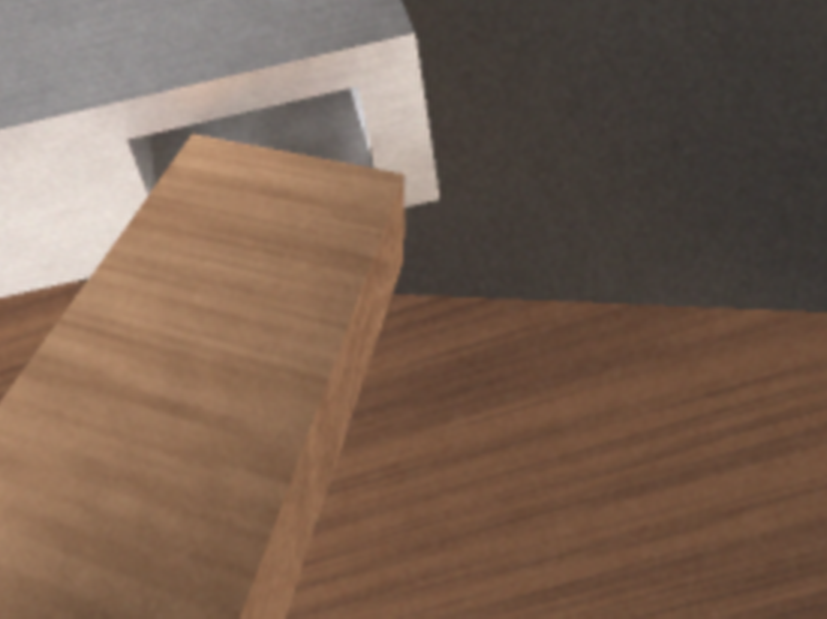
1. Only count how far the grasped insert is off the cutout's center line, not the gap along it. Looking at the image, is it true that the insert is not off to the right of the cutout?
No

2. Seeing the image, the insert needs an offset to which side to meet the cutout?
The left

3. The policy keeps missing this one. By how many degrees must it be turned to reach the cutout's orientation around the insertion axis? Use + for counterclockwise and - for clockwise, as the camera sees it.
8°

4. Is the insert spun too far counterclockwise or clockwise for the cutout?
Clockwise

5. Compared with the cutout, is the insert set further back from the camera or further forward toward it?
Further forward

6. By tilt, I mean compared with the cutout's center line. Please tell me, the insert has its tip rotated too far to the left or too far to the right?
Too far to the right.

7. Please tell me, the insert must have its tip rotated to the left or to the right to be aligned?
To the left.

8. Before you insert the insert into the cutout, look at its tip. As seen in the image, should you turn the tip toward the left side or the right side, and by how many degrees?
The left side, 25 degrees

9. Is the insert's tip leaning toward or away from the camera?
It's leaning away from the camera.

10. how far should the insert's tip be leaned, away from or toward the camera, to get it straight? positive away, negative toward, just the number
-16°

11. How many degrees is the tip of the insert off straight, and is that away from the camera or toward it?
16°, away from the camera
